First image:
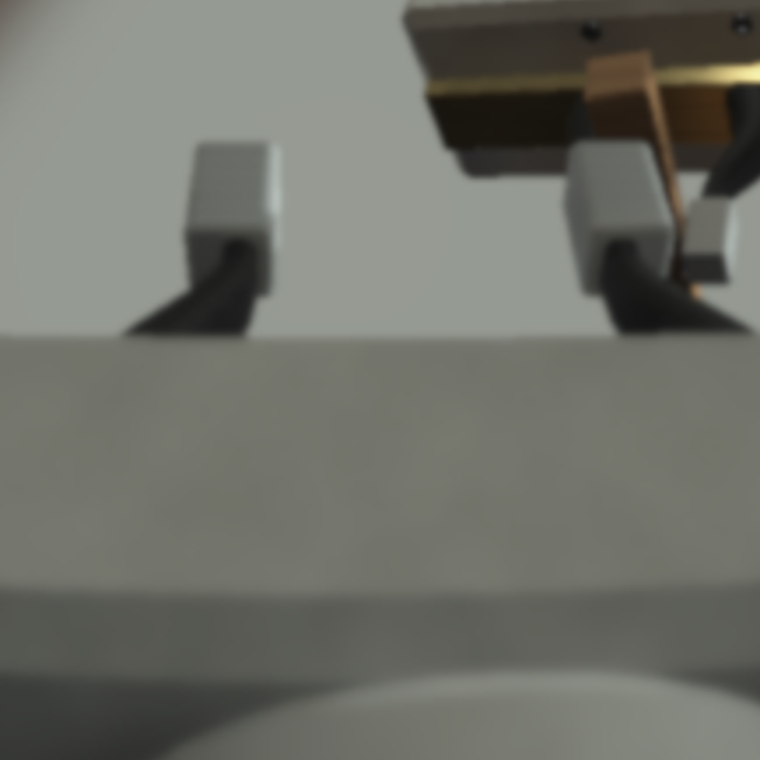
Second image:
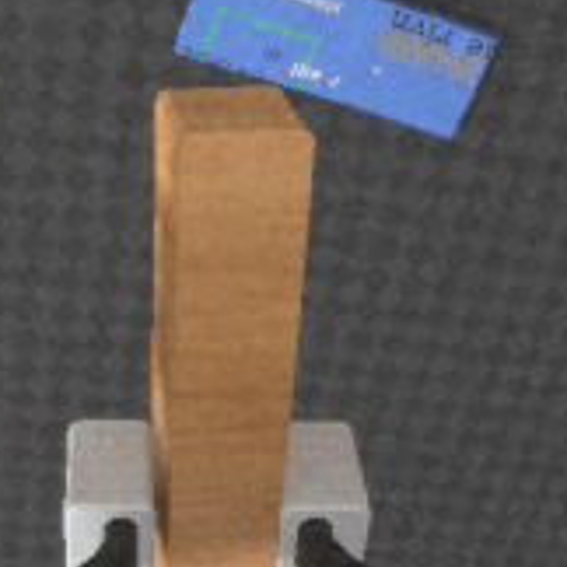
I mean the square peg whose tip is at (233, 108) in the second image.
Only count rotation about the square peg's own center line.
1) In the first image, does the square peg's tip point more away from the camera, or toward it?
Toward
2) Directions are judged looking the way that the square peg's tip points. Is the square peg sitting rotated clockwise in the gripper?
Yes
